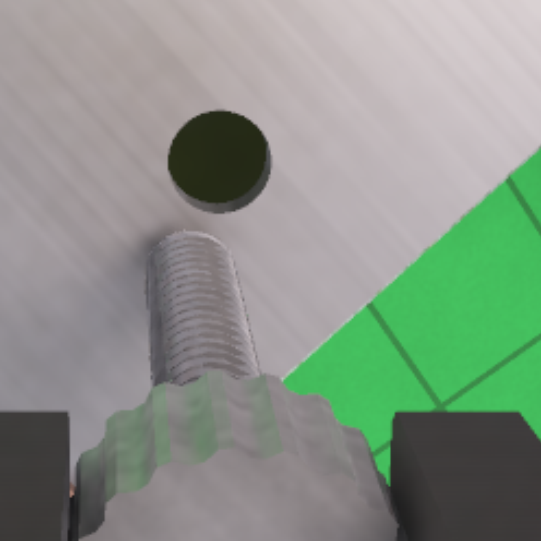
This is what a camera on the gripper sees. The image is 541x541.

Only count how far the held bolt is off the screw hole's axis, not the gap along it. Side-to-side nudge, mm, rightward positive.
5.2 mm

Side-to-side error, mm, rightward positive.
-5.2 mm

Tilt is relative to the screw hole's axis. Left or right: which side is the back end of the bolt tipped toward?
Left

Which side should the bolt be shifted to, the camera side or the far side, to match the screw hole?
The camera side, 7.8 mm.

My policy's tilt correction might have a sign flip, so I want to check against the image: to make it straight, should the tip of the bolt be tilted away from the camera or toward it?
The tip should be tilted away from the camera.
